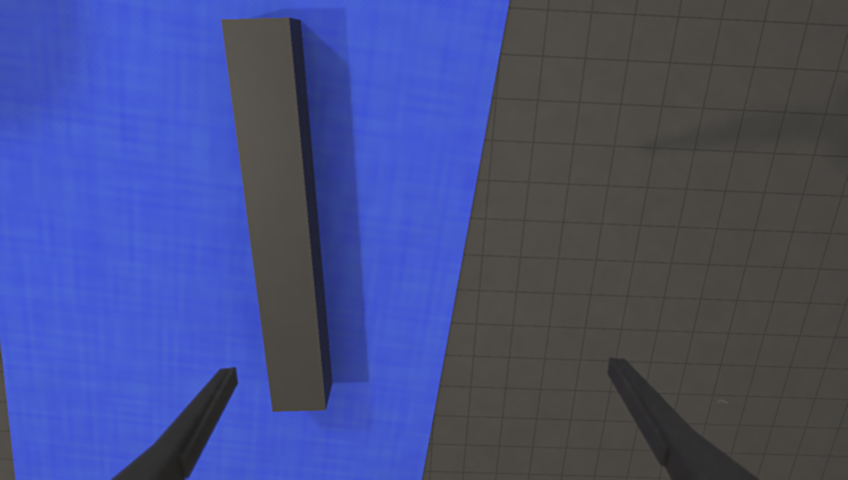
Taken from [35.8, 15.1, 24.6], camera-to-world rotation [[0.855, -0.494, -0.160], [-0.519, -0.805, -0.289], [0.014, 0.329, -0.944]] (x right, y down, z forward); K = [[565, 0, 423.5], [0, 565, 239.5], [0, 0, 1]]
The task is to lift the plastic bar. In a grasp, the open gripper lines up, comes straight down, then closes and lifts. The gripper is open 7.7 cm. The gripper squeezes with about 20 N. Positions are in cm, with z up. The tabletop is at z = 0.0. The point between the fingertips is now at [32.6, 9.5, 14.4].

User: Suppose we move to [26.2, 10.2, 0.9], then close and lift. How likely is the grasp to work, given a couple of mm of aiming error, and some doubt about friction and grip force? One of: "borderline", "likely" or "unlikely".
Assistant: likely

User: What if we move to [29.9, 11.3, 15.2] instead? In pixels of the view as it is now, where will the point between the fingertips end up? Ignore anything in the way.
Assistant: [255, 390]

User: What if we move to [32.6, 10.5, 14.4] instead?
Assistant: [397, 333]

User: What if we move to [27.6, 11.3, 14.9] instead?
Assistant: [170, 434]

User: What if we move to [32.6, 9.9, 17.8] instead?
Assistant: [412, 479]
